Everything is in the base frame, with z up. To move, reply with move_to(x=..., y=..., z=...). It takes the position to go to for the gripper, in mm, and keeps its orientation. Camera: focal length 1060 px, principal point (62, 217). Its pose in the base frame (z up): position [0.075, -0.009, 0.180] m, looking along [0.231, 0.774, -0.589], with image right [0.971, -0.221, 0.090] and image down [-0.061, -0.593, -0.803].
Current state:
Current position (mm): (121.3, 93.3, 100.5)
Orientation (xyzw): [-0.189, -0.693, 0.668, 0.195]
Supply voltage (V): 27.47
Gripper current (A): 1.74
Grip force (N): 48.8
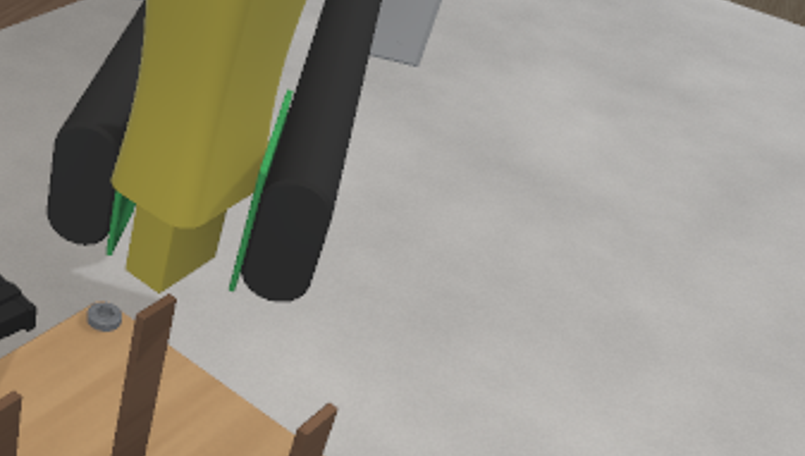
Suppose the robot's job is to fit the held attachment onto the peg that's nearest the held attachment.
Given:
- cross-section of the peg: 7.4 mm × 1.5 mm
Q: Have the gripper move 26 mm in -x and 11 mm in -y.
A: move_to(x=95.3, y=82.3, z=100.5)
